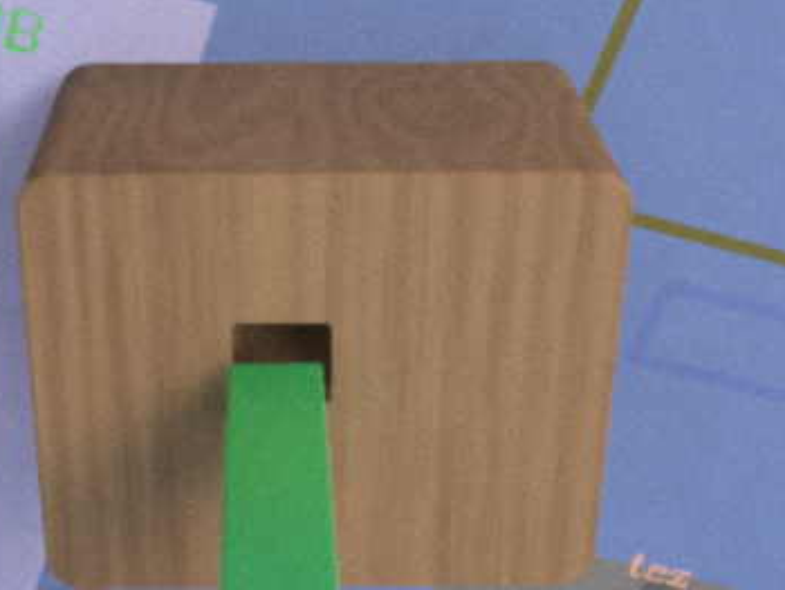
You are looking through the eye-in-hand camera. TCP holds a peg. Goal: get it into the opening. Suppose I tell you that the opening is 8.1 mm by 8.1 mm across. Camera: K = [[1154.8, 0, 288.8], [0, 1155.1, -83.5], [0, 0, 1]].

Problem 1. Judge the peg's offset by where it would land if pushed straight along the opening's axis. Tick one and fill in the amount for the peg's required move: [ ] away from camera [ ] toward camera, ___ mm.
Toward camera, 3.5 mm
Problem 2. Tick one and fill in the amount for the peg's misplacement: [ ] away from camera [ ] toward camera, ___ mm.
Away from camera, 3.5 mm
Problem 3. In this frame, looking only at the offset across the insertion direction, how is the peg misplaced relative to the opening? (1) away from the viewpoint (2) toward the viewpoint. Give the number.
1
